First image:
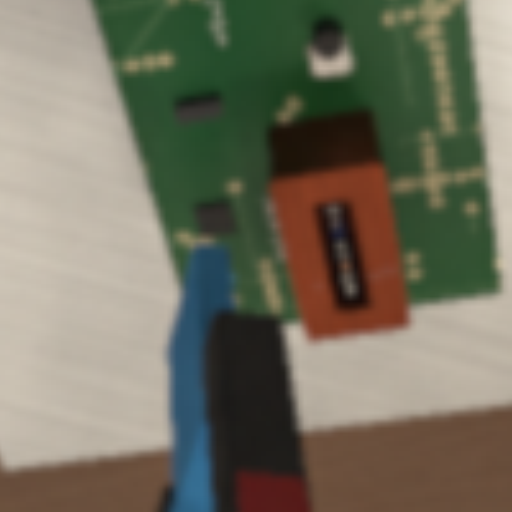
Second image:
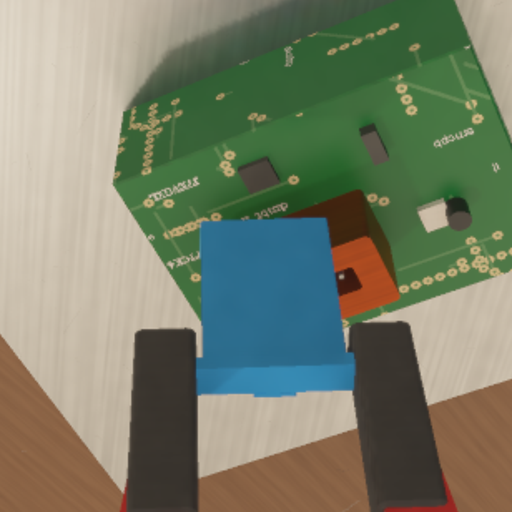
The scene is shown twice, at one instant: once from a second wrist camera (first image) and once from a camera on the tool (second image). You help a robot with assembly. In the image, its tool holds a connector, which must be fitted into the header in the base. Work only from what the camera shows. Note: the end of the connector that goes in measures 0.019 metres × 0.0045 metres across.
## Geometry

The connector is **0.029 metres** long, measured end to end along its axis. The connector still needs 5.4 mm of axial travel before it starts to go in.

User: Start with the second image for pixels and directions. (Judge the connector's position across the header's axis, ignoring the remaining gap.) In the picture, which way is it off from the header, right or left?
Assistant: left

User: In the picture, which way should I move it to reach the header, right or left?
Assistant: right

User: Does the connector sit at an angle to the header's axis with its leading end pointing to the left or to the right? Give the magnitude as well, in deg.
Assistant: 1 degree left

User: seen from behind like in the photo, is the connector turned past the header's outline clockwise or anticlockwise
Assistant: clockwise

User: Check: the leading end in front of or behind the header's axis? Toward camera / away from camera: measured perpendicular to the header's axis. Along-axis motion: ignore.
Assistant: in front

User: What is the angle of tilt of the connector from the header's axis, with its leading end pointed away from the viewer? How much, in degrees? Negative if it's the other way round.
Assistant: -4

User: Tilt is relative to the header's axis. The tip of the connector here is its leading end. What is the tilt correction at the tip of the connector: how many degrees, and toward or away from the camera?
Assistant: 4° away from the camera
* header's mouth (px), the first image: (342, 258)
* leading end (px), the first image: (196, 298)
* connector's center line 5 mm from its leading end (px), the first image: (198, 324)
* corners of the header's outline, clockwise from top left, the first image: (311, 204), (350, 198), (372, 308), (335, 313)
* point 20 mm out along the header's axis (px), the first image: (355, 366)
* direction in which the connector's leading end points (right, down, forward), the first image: [-0.02, -0.57, 0.82]
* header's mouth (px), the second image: (302, 296)
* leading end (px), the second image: (263, 229)
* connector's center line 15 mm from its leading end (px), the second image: (269, 300)
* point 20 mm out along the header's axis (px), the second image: (309, 386)
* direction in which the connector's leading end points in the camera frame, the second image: [-0.02, -0.57, 0.82]
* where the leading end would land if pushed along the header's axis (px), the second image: (262, 207)
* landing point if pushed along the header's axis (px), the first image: (197, 271)

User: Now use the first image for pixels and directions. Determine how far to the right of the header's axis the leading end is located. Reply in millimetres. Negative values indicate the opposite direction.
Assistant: -19.3

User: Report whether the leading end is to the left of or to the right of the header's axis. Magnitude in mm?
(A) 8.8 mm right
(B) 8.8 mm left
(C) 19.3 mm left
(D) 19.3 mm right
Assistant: C
